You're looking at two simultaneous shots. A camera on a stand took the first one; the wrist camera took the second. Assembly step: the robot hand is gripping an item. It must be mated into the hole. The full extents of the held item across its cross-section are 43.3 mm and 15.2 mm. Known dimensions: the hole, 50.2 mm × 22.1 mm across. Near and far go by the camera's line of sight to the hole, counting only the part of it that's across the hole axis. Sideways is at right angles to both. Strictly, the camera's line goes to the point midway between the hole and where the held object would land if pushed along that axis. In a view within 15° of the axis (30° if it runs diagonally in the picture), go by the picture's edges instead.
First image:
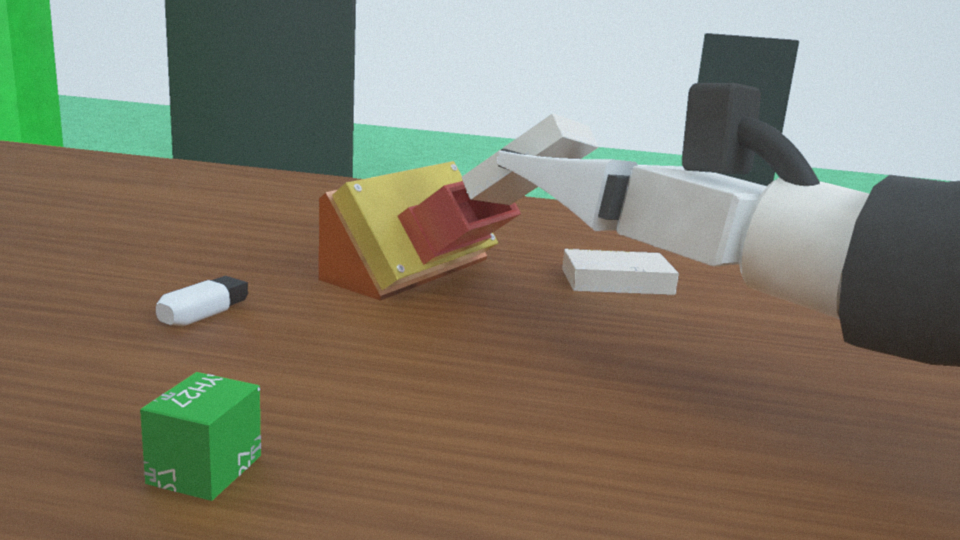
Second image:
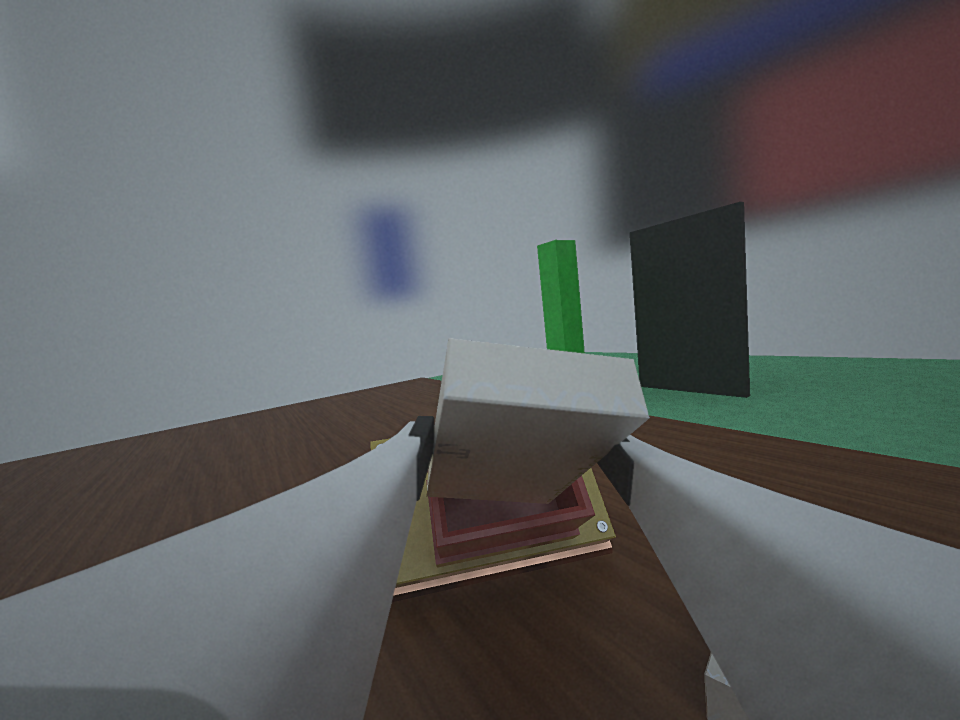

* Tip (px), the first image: (486, 191)
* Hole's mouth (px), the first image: (484, 199)
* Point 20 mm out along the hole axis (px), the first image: (506, 184)
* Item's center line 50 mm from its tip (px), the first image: (550, 148)
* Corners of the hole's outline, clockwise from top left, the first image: (452, 190), (498, 179), (514, 208), (469, 222)
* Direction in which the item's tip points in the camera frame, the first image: [-0.74, 0.45, 0.50]
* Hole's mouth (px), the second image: (508, 487)
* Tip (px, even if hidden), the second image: (488, 478)
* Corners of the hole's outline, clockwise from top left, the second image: (439, 470), (561, 449), (580, 504), (447, 530)
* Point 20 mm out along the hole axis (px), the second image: (515, 470)
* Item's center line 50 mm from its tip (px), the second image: (524, 417)
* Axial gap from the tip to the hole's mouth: 9.6 mm
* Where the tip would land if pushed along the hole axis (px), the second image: (486, 486)
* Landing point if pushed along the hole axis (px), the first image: (475, 199)
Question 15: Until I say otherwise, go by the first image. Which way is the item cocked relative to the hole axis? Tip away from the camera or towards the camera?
Towards
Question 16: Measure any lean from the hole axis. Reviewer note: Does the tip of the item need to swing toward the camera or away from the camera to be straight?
The tip needs to swing 7° away from the camera.
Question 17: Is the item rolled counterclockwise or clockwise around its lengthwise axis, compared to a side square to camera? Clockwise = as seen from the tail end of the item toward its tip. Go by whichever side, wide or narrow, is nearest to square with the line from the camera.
Clockwise
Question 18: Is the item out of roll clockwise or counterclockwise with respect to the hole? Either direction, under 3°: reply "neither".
Clockwise
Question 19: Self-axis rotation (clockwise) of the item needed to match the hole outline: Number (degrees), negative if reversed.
-12
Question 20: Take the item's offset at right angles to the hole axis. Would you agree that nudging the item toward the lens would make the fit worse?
Yes
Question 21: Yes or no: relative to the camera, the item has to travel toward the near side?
No
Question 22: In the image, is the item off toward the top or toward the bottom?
Top
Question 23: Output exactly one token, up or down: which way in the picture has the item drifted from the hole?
up
